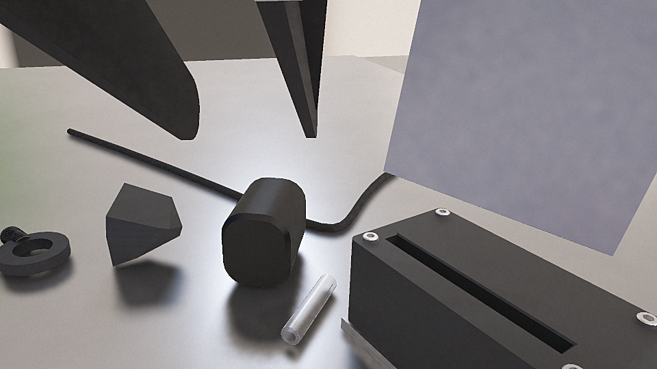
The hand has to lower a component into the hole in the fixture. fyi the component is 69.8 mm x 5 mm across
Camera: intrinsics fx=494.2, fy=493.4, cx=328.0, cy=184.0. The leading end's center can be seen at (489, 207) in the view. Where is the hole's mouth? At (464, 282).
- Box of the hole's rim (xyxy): [384, 233, 574, 352]
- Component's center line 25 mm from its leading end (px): (516, 132)
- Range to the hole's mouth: 16.6 cm
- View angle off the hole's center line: 57.0°
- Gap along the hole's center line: 25.1 mm
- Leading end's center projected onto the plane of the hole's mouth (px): (477, 276)
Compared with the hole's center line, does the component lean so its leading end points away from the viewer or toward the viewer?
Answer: Away
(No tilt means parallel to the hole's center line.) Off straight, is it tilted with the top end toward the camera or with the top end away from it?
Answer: Top toward
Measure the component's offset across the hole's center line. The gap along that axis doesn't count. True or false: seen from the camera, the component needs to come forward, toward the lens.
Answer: True
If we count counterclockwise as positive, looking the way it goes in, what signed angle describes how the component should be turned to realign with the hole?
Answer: -26.3°
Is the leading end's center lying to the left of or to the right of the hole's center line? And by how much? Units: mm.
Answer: 3.6 mm right
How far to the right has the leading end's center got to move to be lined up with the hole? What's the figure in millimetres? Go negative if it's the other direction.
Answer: -3.6
